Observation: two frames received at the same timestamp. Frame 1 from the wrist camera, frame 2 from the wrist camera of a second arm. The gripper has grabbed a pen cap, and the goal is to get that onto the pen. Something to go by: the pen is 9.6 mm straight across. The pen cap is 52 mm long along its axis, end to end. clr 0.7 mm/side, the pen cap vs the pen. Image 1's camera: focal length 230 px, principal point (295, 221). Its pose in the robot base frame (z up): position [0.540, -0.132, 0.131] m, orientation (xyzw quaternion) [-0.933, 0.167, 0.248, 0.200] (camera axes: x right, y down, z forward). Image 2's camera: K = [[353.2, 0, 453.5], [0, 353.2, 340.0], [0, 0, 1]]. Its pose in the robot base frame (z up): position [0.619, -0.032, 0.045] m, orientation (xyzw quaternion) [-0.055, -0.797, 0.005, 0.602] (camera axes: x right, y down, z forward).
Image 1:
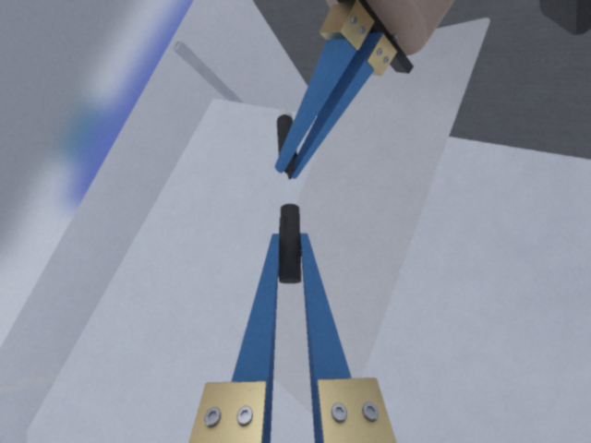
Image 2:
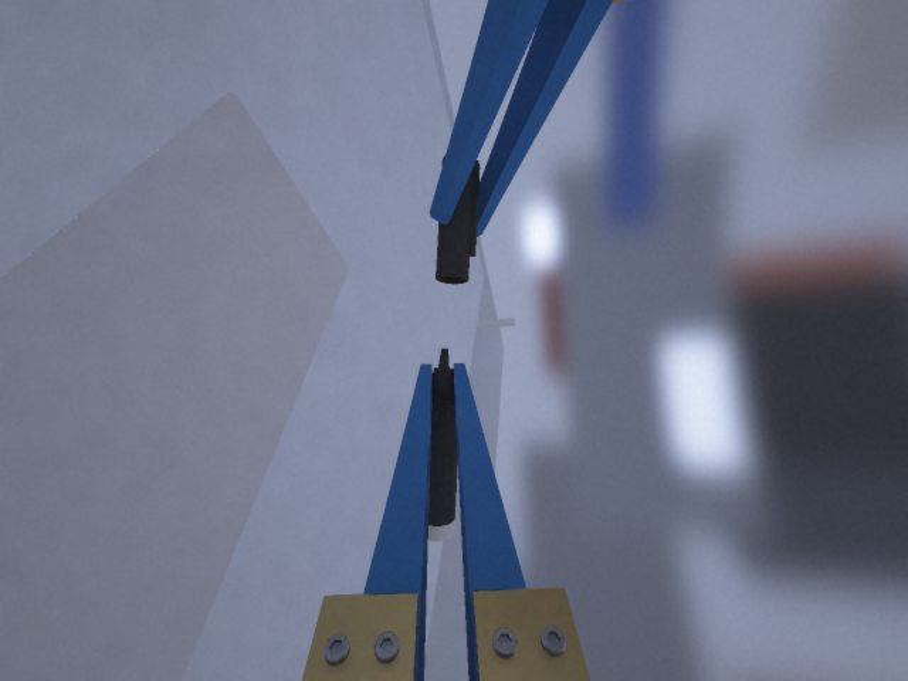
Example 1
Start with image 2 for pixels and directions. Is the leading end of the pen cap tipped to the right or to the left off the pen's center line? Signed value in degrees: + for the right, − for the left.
0
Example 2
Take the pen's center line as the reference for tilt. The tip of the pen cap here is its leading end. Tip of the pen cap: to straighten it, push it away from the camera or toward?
Away
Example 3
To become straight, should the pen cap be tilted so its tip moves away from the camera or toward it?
It should be tilted so its tip moves away from the camera.
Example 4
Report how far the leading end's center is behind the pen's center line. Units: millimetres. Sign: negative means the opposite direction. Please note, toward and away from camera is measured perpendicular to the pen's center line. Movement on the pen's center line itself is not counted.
1.1
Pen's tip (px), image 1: (290, 178)
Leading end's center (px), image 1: (290, 208)
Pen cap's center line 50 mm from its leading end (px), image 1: (290, 278)
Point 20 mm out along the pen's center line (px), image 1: (291, 198)
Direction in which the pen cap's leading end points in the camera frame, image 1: [-0.01, -0.89, 0.46]
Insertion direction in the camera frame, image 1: [-0.08, -0.85, 0.52]
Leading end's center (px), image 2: (452, 280)
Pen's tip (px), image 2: (444, 348)
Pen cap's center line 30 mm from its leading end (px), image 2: (455, 211)
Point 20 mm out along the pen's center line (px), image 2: (447, 300)
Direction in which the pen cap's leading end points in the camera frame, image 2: [-0.05, 1.00, -0.08]
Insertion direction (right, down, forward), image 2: [-0.05, 1.00, 0.02]
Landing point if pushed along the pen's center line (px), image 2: (448, 348)
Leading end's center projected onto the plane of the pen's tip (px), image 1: (287, 178)
